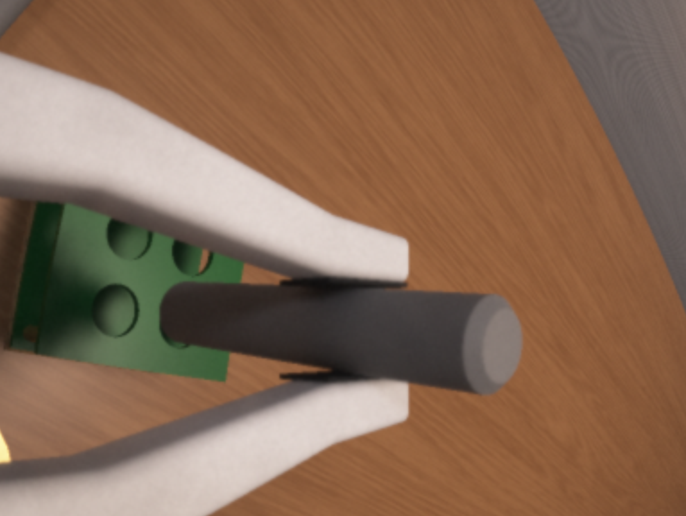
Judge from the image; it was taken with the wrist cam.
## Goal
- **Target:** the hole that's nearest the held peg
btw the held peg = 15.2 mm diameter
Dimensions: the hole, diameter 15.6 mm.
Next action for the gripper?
Tilt the held peg's tail end 2.2 degrees up in the image, pivoting on its tip. Move the held peg 2.3 mm closer to the camera. Then slide it straight in.
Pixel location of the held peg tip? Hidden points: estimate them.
[181, 312]
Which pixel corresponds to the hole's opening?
[115, 310]
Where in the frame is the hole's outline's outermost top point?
[116, 283]
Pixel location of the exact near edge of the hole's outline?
[91, 309]
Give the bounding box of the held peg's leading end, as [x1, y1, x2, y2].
[162, 289, 200, 334]
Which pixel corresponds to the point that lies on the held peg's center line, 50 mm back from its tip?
[315, 326]
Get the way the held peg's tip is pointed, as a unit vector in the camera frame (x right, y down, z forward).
[-0.77, -0.07, 0.64]
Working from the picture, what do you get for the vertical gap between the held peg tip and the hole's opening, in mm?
35.1 mm
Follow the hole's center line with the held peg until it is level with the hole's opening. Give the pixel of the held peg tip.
[122, 310]
